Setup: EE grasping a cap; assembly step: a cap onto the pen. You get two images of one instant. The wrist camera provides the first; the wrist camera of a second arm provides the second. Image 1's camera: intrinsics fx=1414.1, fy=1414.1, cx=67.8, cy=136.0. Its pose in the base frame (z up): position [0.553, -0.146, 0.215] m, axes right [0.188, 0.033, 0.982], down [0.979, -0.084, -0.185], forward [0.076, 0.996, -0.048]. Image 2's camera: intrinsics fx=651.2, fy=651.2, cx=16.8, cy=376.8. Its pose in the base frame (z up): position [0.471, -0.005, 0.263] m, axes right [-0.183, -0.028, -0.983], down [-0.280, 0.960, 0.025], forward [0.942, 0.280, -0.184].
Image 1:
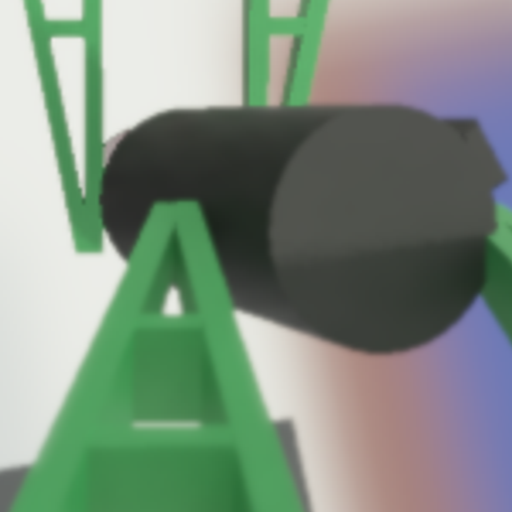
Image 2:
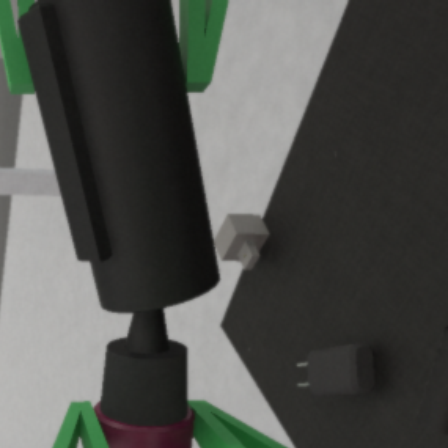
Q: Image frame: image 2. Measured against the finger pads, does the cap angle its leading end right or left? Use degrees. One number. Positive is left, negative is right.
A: -15

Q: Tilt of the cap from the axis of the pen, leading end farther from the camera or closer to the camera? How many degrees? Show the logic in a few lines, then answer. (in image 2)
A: If it were straight, the cap would be seen about 78° from end-on
It's seen about 75° from end-on
Its tail end leans 78 - 75 = 3° closer to the camera, so its leading end points farther from the camera
So: 3° farther

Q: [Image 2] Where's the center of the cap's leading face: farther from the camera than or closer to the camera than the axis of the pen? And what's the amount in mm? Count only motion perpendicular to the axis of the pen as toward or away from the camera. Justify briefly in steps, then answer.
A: Leading end at (159, 292), pen at (149, 303)
Gap along the axis ≈ 2.7 mm
Pushed straight on, it lands at (158, 308)
Its miss has a component of 4.2 px closer to the camera
Scale that way ≈ 1.31 px/mm
Offset = 4.2 / 1.31 = 3.2 mm
So: 3.2 mm closer

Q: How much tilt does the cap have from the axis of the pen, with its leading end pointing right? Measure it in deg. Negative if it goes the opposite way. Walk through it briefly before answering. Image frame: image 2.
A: Leading end at (159, 292)
30 mm back along its center line: (119, 106)
If it were straight, that would be at (171, 98)
The difference has a component of 50.9 px left
At about 6.67 px/mm, that's 50.9 / 6.67 = 7.6 mm
Its tail end leans asin(7.6 / 30) = 15° that way, so its leading end points right
So: +15

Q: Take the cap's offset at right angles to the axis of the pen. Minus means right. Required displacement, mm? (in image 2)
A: 1.5 mm

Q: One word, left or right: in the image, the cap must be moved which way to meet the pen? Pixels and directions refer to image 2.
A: left
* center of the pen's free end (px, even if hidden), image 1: (190, 225)
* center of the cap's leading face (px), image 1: (185, 197)
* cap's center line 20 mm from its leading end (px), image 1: (256, 208)
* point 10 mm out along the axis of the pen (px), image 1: (198, 234)
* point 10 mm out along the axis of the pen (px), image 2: (152, 245)
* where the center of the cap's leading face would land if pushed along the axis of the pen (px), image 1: (182, 195)
